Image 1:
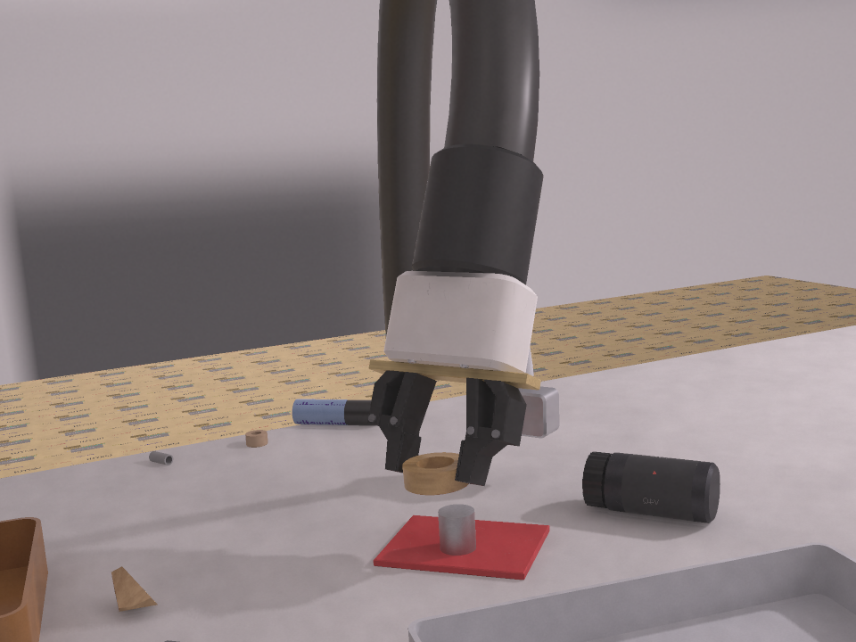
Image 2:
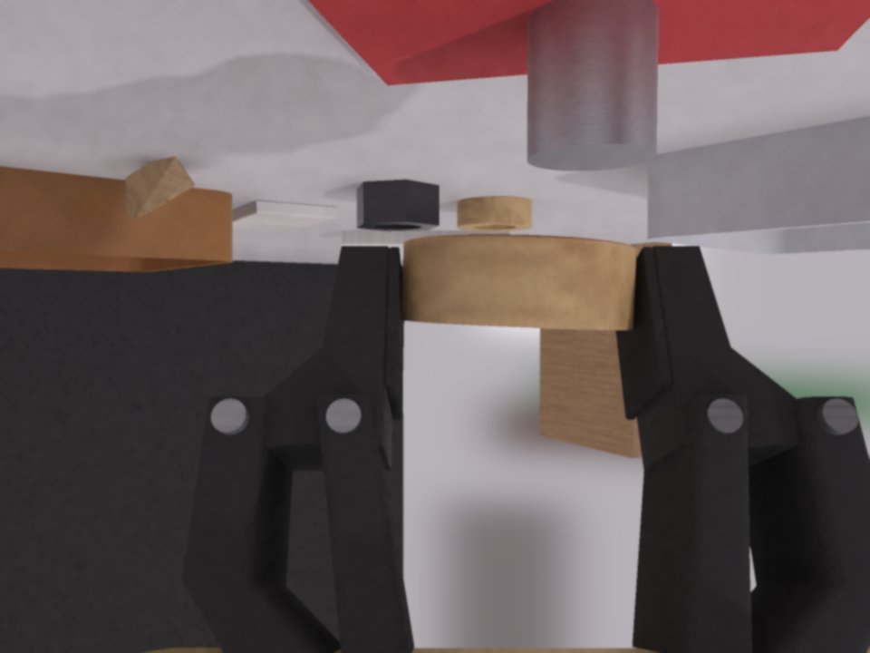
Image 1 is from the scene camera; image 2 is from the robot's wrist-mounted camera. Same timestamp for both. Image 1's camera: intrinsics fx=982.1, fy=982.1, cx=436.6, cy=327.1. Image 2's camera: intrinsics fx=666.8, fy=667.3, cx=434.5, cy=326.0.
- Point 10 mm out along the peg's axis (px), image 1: [455, 493]
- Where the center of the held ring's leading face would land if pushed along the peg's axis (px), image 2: [517, 158]
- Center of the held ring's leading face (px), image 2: [517, 246]
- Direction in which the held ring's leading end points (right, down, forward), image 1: [0.08, 0.98, 0.17]
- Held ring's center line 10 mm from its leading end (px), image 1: [435, 466]
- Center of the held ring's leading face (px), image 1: [437, 483]
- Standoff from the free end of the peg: 14 mm
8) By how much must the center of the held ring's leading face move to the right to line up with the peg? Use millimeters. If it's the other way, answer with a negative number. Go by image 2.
11
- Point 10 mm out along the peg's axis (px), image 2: [590, 221]
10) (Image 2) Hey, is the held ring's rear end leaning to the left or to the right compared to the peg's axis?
Left
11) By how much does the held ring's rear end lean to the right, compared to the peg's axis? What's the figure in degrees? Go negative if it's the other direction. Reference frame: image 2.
-2.1
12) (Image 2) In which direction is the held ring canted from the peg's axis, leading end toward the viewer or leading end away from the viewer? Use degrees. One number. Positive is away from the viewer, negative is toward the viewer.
0.5
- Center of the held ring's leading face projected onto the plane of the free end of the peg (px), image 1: [438, 507]
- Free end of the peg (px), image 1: [456, 511]
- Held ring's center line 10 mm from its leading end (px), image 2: [515, 308]
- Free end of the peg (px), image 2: [590, 158]
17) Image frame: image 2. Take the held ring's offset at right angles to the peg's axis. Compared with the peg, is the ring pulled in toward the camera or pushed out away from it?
Pulled in
